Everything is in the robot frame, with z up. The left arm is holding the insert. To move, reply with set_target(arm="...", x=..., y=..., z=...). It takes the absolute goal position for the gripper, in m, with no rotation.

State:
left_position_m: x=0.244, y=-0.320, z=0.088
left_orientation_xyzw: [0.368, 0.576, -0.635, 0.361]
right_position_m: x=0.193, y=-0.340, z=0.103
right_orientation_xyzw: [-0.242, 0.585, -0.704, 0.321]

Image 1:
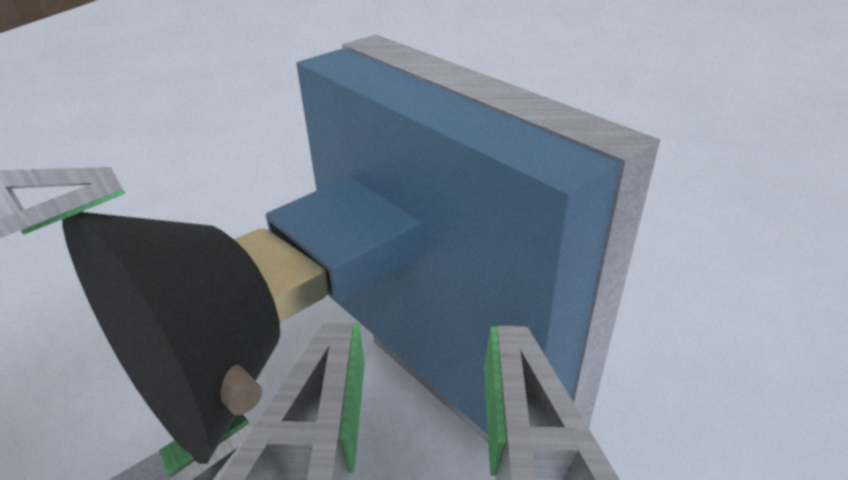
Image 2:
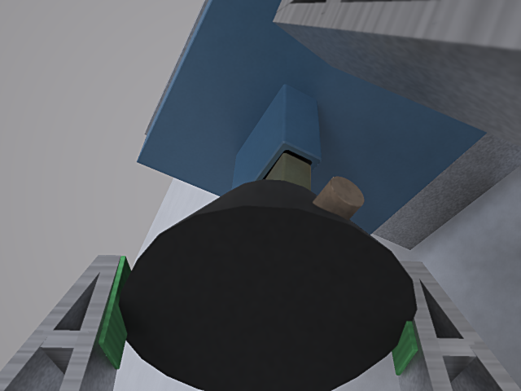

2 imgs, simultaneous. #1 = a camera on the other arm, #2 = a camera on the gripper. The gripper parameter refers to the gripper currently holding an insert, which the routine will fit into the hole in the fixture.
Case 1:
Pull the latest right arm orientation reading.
[-0.242, 0.585, -0.704, 0.321]
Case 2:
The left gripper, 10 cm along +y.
set_target(arm="left", x=0.244, y=-0.220, z=0.088)
